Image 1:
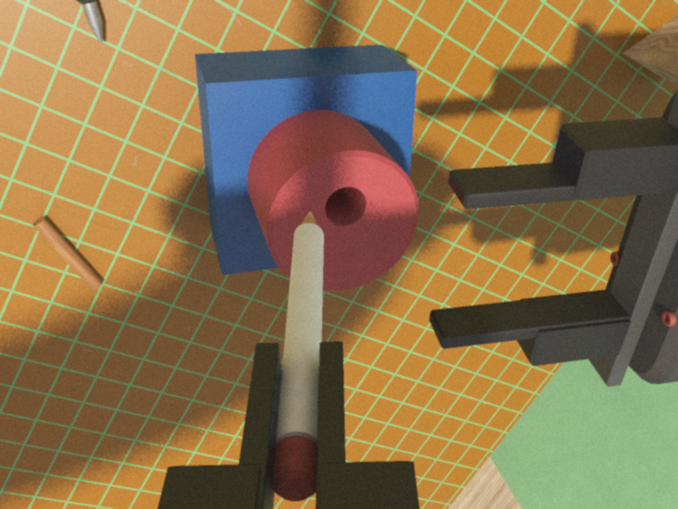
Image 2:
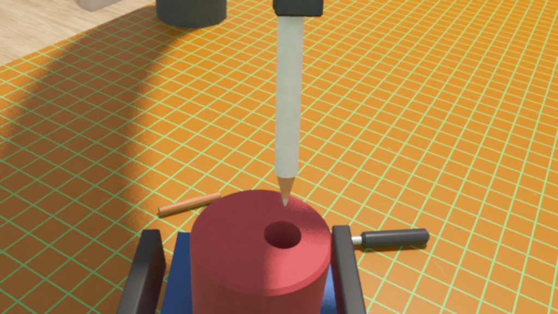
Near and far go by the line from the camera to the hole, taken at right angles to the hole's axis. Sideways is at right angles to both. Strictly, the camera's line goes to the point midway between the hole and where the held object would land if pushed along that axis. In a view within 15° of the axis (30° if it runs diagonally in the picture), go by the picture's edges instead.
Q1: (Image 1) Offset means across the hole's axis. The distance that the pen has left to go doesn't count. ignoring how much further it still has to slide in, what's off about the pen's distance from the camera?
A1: it's too close
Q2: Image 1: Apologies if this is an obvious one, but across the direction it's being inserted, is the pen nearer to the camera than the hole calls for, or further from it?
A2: nearer
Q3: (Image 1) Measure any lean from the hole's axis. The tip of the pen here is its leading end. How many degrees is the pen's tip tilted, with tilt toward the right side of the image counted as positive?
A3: 15°
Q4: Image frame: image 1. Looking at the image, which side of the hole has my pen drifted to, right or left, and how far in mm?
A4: Left, 10 mm
